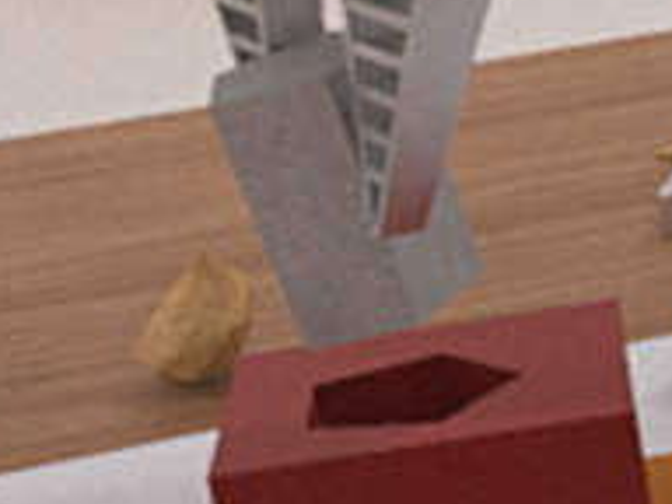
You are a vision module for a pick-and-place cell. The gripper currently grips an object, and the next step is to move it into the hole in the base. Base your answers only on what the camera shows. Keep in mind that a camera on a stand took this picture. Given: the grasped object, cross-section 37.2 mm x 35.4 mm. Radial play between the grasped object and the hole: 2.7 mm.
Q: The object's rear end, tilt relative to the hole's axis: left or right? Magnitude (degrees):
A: 10 degrees left
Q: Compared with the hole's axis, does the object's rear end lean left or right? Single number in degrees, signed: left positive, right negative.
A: 10
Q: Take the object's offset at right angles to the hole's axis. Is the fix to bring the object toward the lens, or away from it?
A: Away from the lens, 5 mm.
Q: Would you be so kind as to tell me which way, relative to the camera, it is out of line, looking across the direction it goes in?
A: Toward the camera
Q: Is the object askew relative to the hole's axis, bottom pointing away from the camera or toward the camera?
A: away
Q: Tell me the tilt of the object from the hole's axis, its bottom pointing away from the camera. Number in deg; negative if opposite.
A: 2
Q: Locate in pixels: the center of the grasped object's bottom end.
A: (387, 303)
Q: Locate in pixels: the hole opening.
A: (405, 392)
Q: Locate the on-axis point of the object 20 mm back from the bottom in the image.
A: (350, 208)
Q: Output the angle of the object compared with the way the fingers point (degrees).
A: 16
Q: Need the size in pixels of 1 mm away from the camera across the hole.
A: 1.6
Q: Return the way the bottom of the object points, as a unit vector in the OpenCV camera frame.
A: [0.29, 0.88, 0.39]
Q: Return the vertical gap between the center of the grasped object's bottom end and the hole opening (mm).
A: 20
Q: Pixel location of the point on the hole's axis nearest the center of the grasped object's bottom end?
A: (387, 296)
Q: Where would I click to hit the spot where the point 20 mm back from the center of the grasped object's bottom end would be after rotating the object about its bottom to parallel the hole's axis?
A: (369, 202)
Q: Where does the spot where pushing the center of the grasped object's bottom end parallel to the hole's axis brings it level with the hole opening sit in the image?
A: (405, 400)
